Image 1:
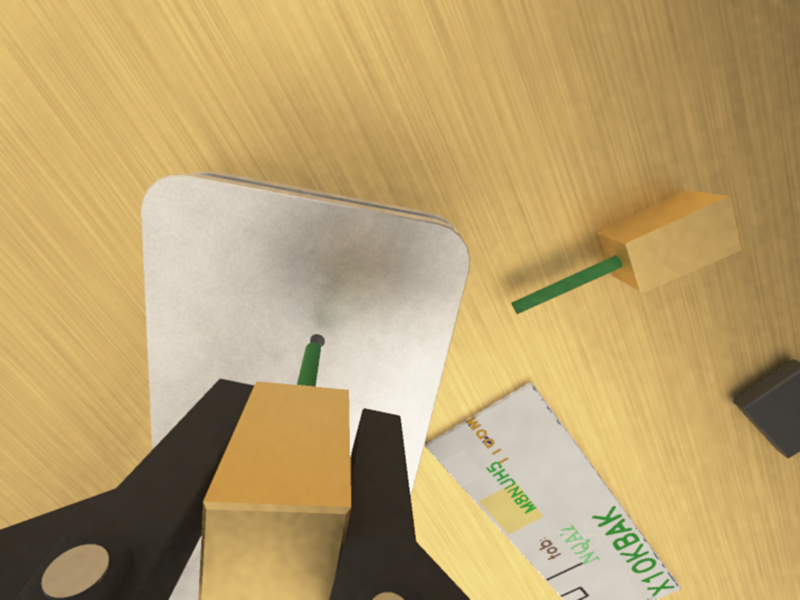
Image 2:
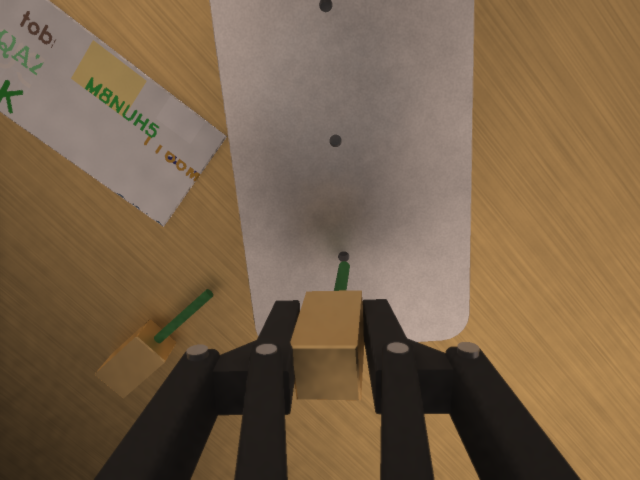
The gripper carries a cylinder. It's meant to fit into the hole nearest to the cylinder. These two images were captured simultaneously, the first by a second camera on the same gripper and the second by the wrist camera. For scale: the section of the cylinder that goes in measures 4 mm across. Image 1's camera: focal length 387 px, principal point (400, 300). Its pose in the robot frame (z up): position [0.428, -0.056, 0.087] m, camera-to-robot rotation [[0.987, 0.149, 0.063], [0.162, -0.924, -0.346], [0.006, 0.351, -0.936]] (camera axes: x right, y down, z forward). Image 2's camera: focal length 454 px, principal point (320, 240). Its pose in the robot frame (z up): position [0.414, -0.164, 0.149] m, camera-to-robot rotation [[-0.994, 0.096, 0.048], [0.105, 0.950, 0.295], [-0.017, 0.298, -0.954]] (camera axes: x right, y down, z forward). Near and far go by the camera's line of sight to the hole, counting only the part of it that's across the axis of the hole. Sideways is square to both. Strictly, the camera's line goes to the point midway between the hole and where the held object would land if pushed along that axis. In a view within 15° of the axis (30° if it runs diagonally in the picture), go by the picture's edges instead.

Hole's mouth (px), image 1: (317, 340)
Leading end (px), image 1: (313, 349)
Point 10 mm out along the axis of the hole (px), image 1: (309, 358)
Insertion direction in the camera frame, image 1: [-0.01, -0.35, 0.94]
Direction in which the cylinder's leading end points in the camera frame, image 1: [-0.13, -0.29, 0.95]
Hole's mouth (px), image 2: (343, 256)
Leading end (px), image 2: (344, 266)
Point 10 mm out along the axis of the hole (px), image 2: (344, 266)
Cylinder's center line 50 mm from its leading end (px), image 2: (329, 350)
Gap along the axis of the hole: 7.1 mm
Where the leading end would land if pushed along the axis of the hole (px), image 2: (343, 259)
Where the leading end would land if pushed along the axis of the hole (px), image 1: (318, 337)

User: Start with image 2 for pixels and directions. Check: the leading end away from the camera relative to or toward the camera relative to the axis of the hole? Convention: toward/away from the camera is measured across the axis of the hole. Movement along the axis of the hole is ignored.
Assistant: Away

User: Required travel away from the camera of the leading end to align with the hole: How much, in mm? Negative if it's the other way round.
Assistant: -1.1

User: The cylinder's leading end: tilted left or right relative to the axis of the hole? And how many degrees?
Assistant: Right, 7°

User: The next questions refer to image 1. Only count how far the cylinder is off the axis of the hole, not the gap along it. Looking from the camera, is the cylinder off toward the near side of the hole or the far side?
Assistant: Near side

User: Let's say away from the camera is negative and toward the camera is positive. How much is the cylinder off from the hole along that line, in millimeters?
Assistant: +1.1 mm
